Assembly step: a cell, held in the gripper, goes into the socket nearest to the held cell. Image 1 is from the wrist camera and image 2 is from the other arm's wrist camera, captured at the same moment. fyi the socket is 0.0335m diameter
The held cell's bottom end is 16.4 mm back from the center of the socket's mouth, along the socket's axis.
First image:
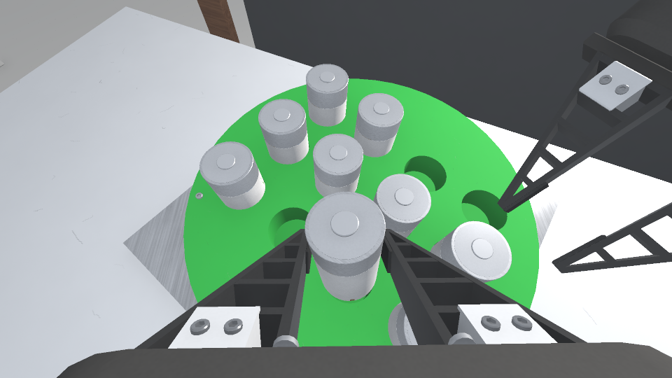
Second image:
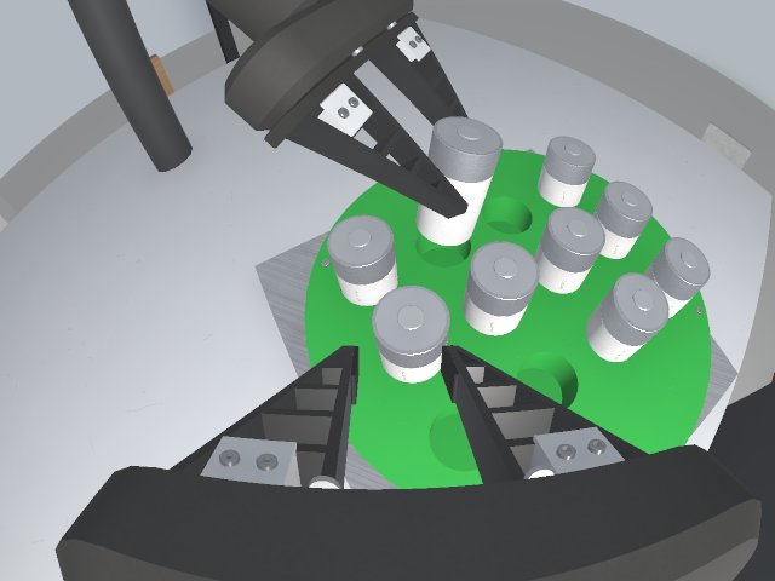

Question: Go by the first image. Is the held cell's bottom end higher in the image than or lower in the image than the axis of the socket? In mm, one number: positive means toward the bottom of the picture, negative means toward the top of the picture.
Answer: 0.6

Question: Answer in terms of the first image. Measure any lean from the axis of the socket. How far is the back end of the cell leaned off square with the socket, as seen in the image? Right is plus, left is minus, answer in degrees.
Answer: -5°

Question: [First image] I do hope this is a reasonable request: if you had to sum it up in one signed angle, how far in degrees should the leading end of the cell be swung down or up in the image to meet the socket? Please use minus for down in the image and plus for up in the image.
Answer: +7°
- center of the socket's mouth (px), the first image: (349, 275)
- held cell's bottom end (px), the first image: (348, 271)
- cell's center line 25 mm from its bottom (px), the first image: (347, 256)
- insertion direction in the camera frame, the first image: [-0.03, 0.46, 0.89]
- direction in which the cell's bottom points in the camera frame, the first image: [0.06, 0.57, 0.82]
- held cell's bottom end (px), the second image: (444, 224)
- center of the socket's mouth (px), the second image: (443, 244)
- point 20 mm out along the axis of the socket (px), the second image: (445, 222)
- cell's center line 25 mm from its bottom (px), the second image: (453, 191)
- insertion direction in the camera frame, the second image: [0.08, 0.53, 0.85]
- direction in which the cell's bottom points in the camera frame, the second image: [-0.08, 0.55, 0.83]
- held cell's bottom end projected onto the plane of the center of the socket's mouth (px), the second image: (443, 242)
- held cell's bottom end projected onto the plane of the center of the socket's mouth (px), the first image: (346, 276)

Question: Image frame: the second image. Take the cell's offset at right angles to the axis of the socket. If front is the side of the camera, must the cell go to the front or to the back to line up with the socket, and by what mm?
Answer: To the front, 1.7 mm.

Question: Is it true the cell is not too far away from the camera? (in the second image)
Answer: No
